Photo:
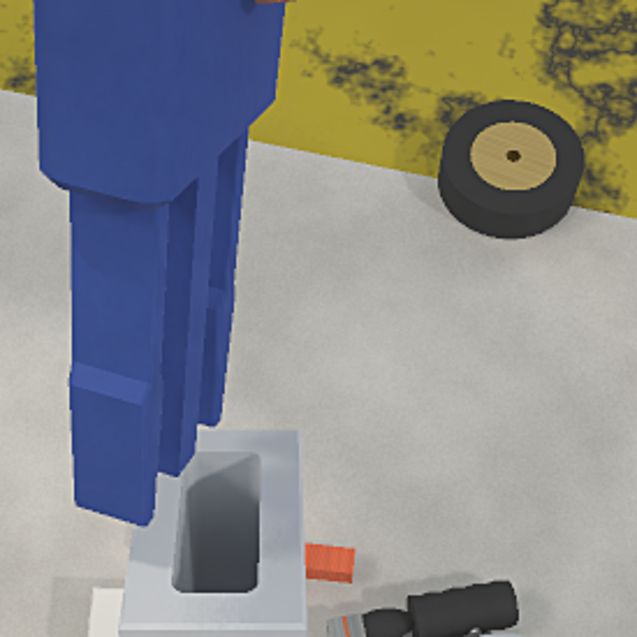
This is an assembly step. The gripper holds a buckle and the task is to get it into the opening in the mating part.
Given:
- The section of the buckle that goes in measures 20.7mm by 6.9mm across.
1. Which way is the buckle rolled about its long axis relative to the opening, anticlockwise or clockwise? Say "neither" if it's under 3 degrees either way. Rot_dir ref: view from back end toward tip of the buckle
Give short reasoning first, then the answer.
Across its tip, its midline runs from (117, 448) to (186, 469)
Matched to the opening, that would run from (114, 455) to (189, 462)
So it's rolled about 19° clockwise
=> clockwise

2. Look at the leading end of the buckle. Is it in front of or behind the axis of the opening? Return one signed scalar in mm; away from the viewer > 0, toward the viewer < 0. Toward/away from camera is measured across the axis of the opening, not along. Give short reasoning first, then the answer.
Tip at (152, 458), opening at (218, 517)
Gap along the axis ≈ 6.6 mm
Pushed straight in, it lands at (157, 515)
Its miss has a component of 5.6 px away from the viewer
Scale that way ≈ 6.49 px/mm
Offset = 5.6 / 6.49 = 0.9 mm
=> 0.9

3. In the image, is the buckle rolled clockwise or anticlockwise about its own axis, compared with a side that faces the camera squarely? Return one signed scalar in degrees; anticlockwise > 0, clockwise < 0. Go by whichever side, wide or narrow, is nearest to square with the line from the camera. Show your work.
Across its tip, its midline runs from (117, 448) to (186, 469)
Square to the camera, that would run from (114, 456) to (189, 461)
So it's rolled about 22° clockwise
=> -22

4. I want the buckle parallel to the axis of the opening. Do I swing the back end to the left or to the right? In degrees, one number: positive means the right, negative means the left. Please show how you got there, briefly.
Tip at (152, 458)
30 mm back along its center line: (167, 126)
If it were straight, that would be at (119, 122)
The difference has a component of 47.5 px to the right
At about 13.73 px/mm, that's 47.5 / 13.73 = 3.5 mm
Its back end leans asin(3.5 / 30) = 7° that way, so its tip points to the left
=> -7

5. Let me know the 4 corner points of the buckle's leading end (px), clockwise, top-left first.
(157, 398), (222, 417), (146, 528), (73, 505)

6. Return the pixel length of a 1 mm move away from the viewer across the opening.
6.5

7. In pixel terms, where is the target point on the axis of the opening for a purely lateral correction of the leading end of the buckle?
(216, 460)
